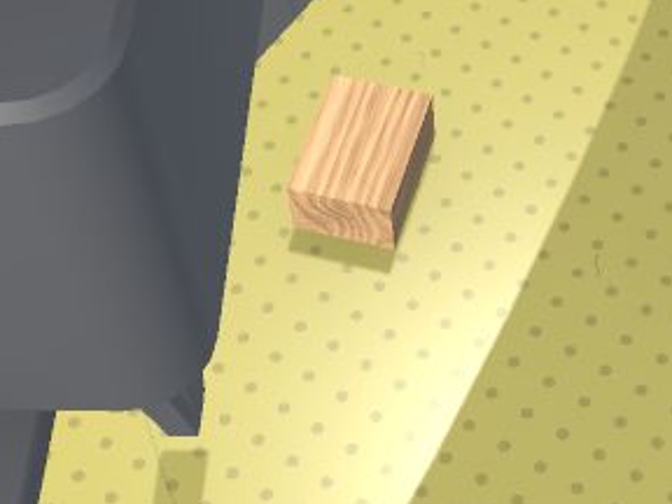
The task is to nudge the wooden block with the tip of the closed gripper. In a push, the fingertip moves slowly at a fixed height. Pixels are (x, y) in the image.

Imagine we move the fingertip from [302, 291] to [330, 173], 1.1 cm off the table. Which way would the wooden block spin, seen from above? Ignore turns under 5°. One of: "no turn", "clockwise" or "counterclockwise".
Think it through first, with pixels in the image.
In the image, it goes mostly up.
The center of mass is at [363, 161]. Projected to the push's height, it's at [362, 153].
The push's line passes left of the center of mass.
Pushing up, left of the center of mass, turns it clockwise.
Answer: clockwise
